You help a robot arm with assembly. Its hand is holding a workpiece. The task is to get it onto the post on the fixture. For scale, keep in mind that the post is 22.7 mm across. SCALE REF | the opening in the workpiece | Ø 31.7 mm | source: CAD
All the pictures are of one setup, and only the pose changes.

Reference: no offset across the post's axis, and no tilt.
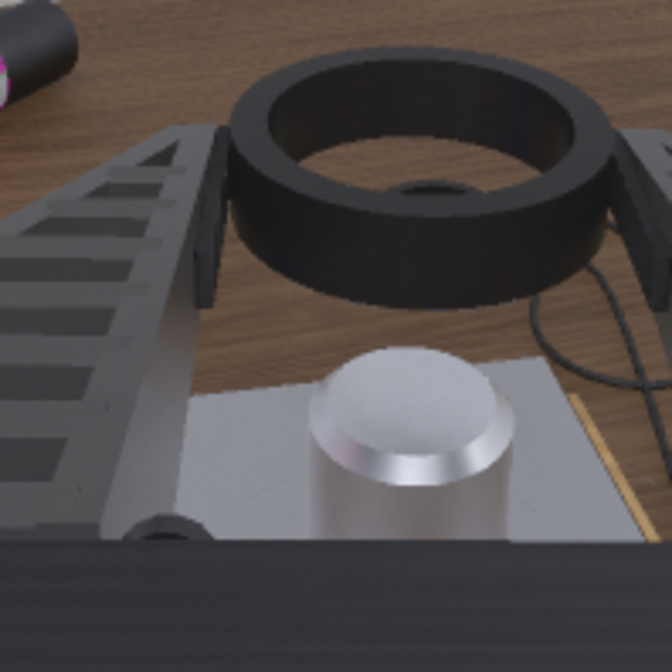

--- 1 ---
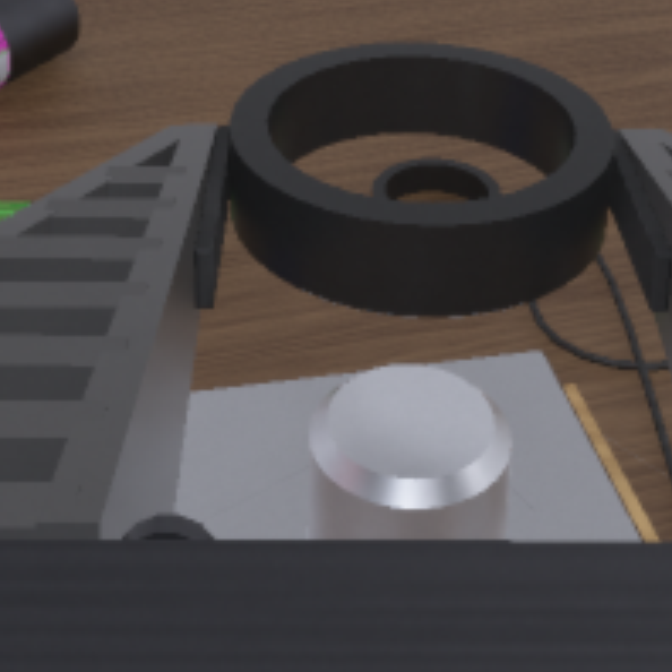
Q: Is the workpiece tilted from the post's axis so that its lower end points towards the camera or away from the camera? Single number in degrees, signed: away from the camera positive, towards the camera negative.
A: 0
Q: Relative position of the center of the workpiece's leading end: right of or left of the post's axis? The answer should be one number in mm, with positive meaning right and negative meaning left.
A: -0.1
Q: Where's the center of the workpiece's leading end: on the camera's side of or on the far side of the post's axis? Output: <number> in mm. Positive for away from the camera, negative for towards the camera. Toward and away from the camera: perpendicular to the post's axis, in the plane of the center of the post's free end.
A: 0.1
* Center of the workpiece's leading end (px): (417, 205)
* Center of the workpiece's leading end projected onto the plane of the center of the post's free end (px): (409, 417)

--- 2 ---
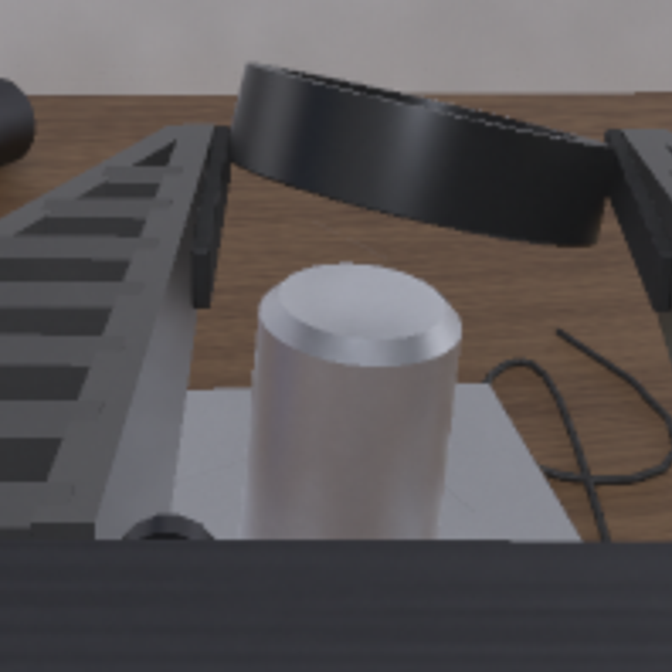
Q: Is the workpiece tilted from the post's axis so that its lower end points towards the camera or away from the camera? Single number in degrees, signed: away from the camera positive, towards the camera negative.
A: -15
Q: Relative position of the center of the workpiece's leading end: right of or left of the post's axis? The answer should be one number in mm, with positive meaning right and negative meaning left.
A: 3.9
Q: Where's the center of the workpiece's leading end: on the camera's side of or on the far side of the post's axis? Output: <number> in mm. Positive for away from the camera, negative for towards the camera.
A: -8.0
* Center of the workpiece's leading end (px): (409, 197)
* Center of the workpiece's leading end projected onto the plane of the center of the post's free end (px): (394, 336)

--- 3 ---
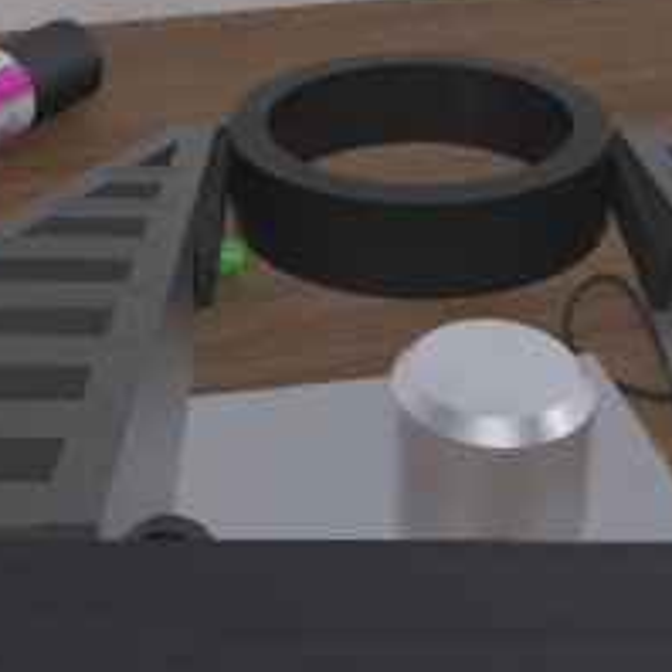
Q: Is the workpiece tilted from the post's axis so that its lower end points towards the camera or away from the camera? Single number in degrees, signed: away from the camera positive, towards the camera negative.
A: -1
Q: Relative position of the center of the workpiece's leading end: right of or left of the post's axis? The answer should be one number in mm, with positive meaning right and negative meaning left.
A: -8.7
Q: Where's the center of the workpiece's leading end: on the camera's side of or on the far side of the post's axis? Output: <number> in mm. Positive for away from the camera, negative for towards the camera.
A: -4.4
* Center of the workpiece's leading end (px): (419, 204)
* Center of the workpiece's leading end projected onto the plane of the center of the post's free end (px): (413, 383)

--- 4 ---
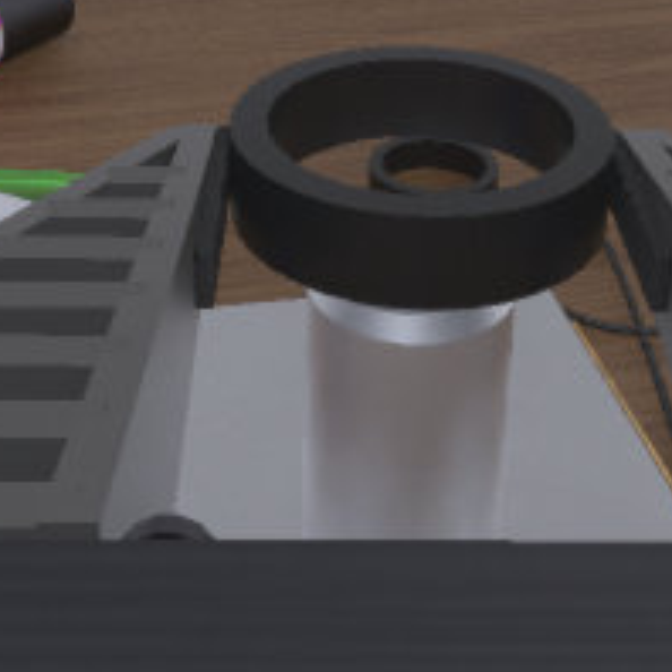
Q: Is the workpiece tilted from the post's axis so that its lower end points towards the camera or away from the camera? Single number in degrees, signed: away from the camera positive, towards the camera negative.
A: 0
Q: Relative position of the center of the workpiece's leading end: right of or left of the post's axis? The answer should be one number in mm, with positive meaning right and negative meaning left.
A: 0.3
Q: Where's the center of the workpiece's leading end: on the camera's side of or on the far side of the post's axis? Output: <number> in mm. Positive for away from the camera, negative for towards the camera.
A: -2.7
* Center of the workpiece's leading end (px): (417, 205)
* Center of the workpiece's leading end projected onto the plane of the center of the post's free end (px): (414, 279)

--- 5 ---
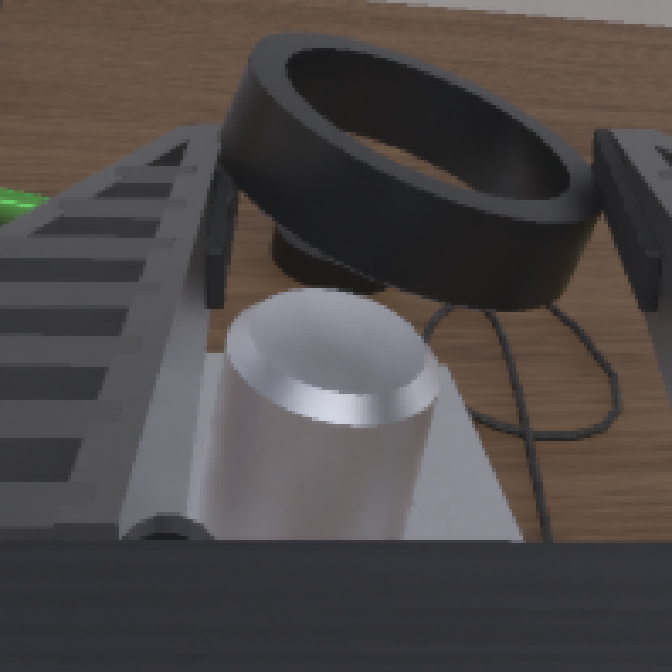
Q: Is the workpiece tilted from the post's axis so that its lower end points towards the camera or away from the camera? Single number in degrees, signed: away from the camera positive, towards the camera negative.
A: -4
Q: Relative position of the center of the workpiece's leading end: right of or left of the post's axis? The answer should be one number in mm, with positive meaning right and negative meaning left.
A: 2.5
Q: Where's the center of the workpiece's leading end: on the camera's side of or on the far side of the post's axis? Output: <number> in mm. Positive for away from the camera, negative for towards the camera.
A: 4.9
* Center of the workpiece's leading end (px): (392, 201)
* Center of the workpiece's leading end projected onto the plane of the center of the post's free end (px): (366, 319)

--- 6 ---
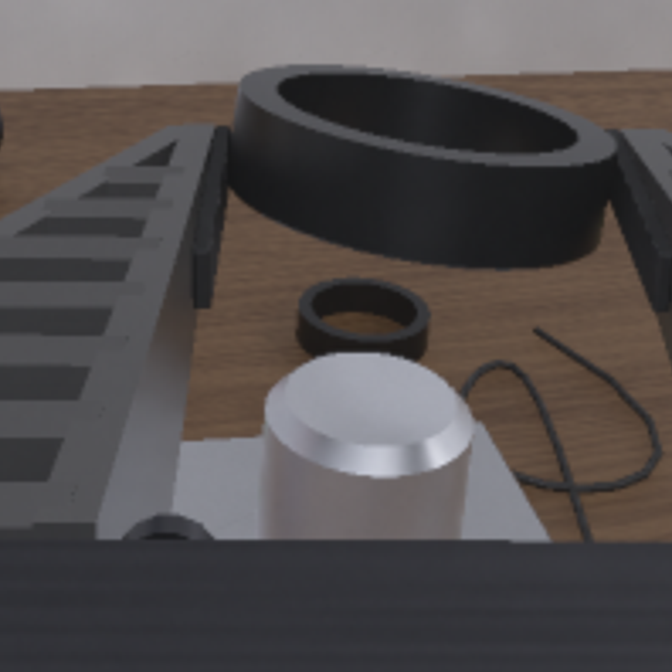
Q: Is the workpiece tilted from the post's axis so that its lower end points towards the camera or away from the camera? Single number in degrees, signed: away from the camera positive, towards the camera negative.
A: -7
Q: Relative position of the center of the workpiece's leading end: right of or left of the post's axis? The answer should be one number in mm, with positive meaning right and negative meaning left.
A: 2.4
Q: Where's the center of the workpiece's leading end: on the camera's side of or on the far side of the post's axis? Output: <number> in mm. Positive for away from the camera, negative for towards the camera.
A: -1.3
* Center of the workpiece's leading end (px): (412, 202)
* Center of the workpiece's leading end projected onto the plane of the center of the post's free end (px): (392, 405)
